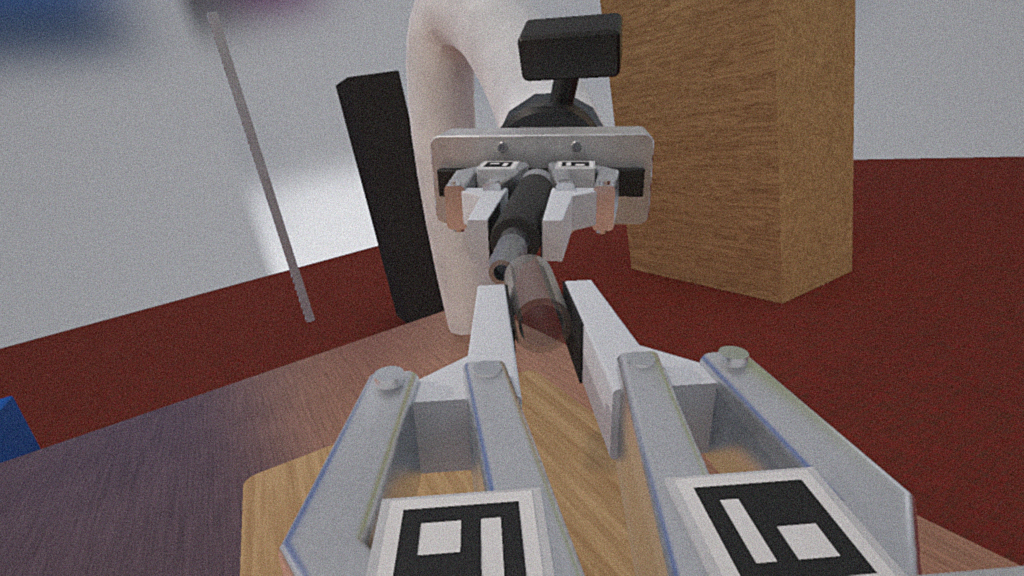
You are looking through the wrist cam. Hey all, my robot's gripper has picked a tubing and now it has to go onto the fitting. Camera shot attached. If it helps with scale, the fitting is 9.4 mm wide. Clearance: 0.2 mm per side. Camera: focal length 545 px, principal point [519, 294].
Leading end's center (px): [528, 277]
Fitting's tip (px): [501, 272]
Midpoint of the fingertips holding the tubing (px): [535, 309]
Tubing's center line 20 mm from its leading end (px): [536, 307]
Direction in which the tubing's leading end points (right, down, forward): [-0.08, -0.37, 0.93]
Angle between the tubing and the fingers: 0°
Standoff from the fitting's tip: 1.3 mm
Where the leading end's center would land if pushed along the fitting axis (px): [529, 275]
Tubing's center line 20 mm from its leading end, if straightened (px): [519, 308]
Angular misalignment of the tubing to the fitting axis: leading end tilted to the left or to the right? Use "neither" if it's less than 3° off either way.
Left
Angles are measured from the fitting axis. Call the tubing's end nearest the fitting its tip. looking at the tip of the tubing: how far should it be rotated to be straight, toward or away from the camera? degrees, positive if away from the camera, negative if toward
-5°
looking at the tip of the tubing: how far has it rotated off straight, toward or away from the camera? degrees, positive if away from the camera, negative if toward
+5°
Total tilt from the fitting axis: 11°
